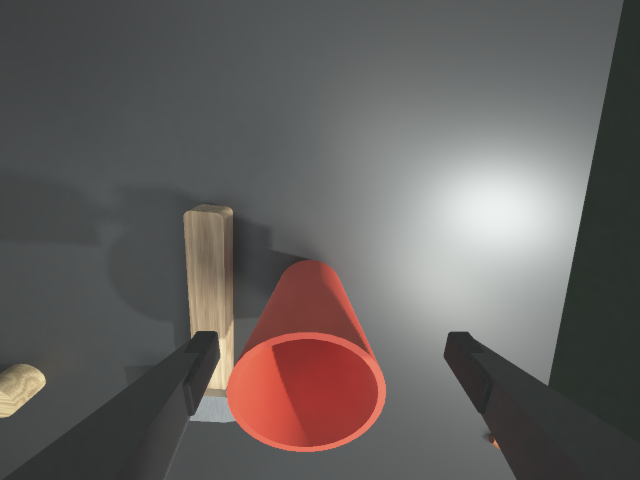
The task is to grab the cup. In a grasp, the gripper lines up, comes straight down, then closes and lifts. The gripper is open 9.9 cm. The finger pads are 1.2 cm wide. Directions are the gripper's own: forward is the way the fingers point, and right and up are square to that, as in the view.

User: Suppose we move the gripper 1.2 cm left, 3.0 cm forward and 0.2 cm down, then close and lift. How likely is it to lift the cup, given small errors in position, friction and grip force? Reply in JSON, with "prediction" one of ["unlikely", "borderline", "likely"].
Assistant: {"prediction": "borderline"}
